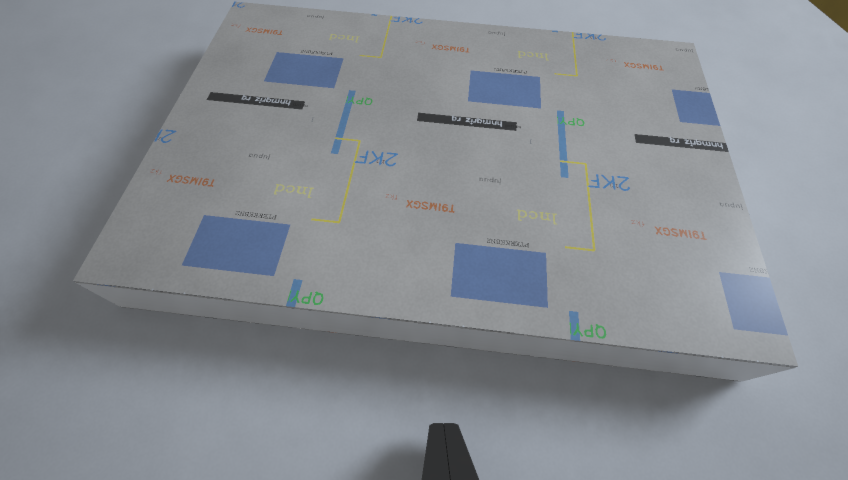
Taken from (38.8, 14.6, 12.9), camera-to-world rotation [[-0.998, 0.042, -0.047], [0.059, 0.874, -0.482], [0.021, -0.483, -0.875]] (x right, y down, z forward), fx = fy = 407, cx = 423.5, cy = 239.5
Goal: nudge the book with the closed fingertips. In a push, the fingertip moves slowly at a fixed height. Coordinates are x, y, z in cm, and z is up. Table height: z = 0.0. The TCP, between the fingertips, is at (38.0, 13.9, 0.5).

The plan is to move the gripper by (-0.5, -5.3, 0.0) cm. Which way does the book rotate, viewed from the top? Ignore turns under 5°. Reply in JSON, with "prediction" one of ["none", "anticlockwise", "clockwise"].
{"prediction": "none"}
